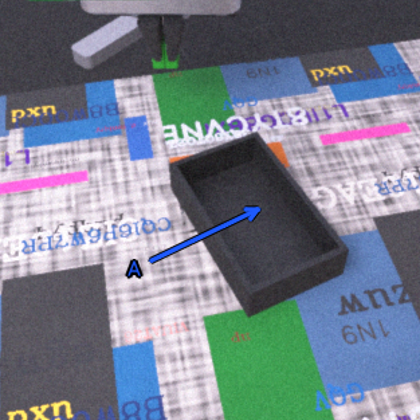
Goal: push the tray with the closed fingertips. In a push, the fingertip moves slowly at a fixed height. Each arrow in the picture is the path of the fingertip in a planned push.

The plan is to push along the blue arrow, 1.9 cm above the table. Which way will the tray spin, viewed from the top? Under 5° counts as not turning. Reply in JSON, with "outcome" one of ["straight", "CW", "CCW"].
{"outcome": "straight"}
